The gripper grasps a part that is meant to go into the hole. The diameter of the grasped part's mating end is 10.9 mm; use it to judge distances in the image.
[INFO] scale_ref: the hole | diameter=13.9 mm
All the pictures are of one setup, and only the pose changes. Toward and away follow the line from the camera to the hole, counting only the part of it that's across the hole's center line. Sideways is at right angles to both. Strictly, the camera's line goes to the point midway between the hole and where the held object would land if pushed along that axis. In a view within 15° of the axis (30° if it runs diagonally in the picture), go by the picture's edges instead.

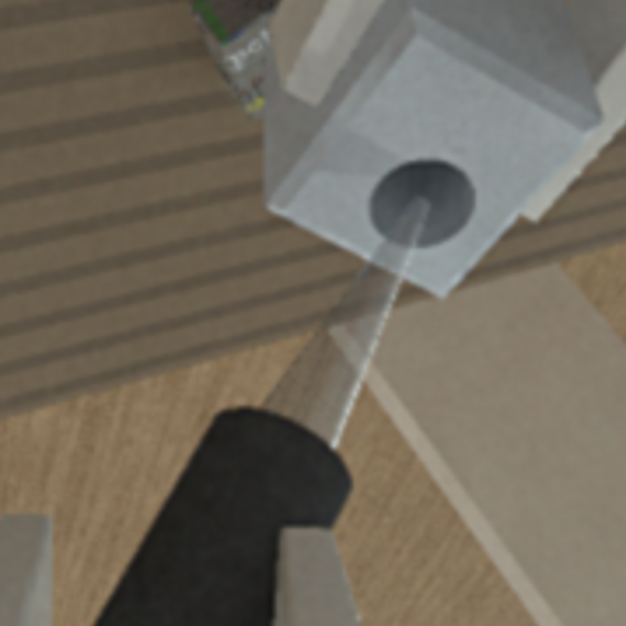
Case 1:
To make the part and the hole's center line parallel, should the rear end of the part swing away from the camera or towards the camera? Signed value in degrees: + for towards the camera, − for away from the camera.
+14
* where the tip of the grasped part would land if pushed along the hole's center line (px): [419, 187]
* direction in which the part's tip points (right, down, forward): [0.48, -0.82, 0.32]

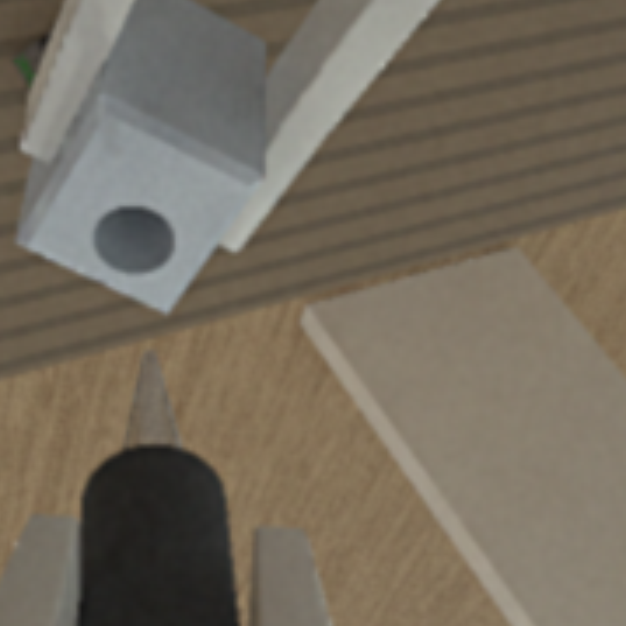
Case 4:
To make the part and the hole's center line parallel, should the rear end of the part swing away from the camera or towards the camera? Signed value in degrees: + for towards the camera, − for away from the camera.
-13
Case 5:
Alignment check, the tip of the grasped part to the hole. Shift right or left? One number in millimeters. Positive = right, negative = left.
-4.4
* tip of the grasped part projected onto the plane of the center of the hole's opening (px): [159, 246]
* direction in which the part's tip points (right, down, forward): [-0.01, -0.56, 0.83]

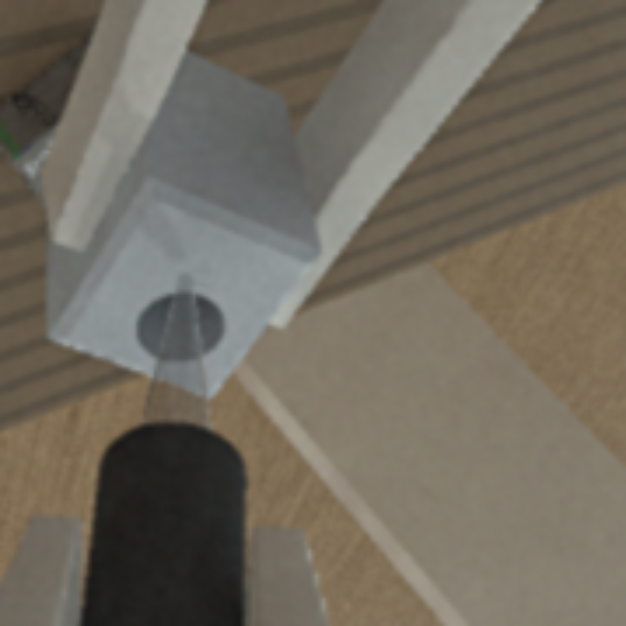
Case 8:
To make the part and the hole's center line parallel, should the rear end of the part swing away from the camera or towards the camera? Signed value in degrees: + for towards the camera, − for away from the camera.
-1
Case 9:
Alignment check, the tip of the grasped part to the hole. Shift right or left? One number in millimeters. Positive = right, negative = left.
-1.7
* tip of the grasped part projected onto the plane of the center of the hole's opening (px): [184, 267]
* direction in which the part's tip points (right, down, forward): [0.07, -0.72, 0.69]

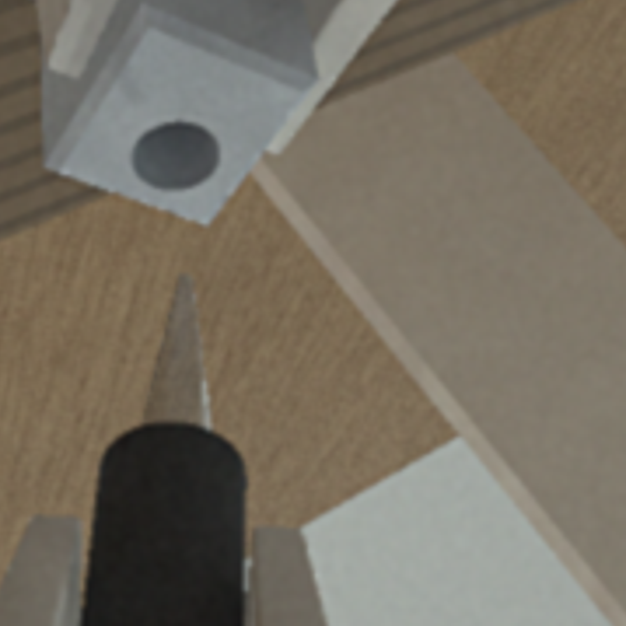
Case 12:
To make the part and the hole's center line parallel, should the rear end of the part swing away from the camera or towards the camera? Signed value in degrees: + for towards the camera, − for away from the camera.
-10
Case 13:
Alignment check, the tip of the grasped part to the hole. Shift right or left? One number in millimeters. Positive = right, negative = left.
+0.4
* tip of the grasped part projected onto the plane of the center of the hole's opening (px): [174, 171]
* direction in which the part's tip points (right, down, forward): [0.07, -0.72, 0.69]

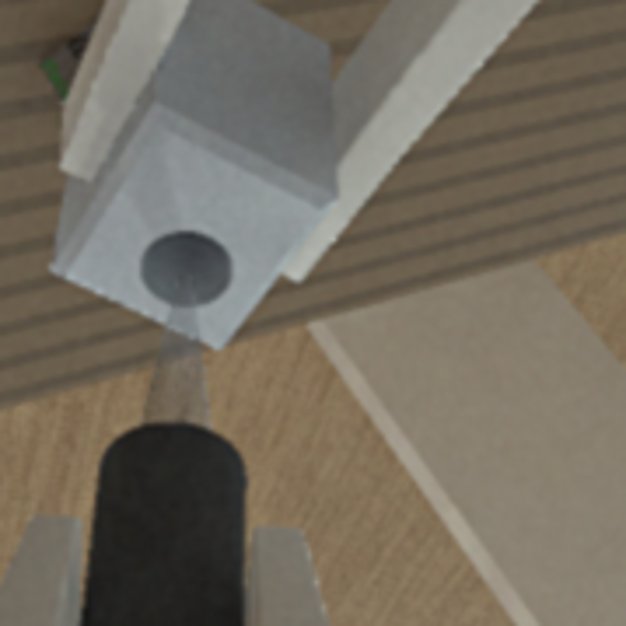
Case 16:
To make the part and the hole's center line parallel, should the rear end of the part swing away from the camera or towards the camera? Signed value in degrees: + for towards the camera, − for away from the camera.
0
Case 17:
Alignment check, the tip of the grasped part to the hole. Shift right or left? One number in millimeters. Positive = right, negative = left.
0.0
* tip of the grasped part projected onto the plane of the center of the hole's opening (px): [186, 270]
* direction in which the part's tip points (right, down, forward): [0.07, -0.72, 0.69]

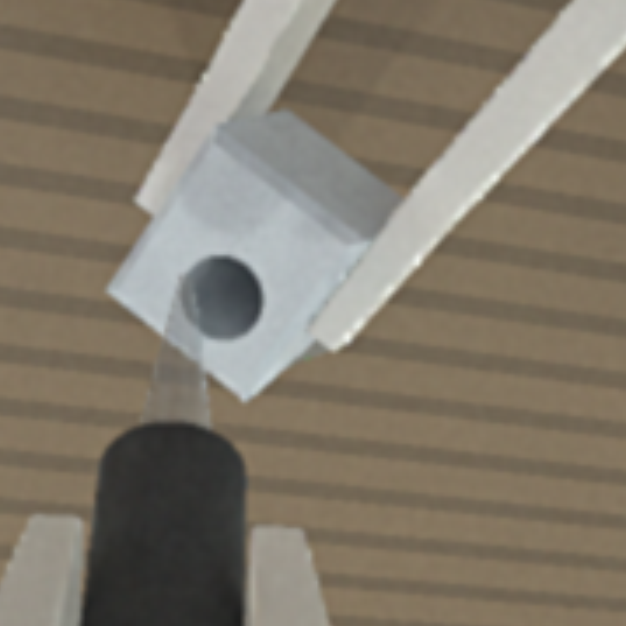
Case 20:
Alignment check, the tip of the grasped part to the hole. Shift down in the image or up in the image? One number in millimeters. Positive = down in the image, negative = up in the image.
+5.2
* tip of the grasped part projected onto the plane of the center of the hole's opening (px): [222, 260]
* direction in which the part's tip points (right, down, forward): [0.07, -0.72, 0.69]

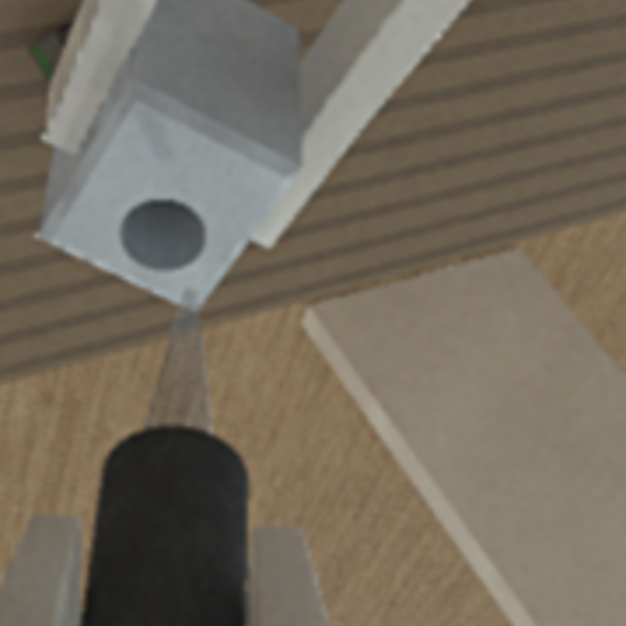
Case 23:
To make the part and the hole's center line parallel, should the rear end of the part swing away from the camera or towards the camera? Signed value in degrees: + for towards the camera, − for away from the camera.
-2
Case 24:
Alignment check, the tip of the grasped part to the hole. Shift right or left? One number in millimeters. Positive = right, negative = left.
-4.8
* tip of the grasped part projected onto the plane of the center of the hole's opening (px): [194, 220]
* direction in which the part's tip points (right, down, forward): [0.08, -0.69, 0.72]

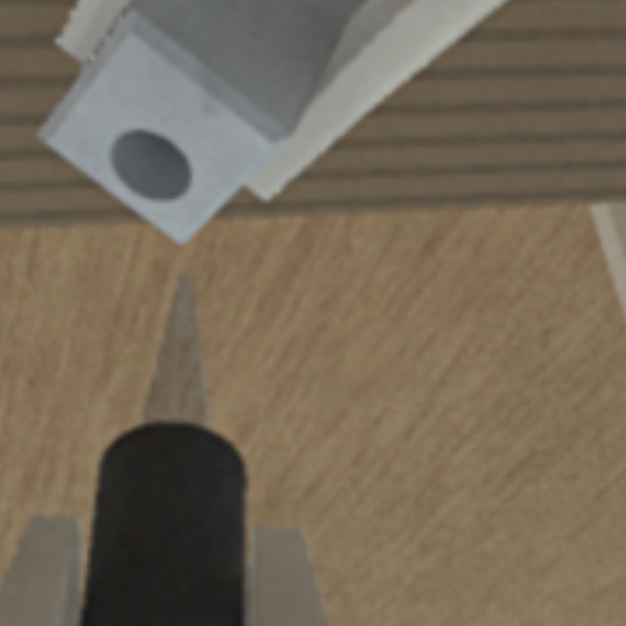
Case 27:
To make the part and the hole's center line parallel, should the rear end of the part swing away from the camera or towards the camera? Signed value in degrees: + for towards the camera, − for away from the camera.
-15
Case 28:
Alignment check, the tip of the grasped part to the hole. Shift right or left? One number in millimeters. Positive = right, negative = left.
-12.8
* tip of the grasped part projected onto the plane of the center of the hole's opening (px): [233, 187]
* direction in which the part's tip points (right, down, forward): [0.07, -0.72, 0.69]
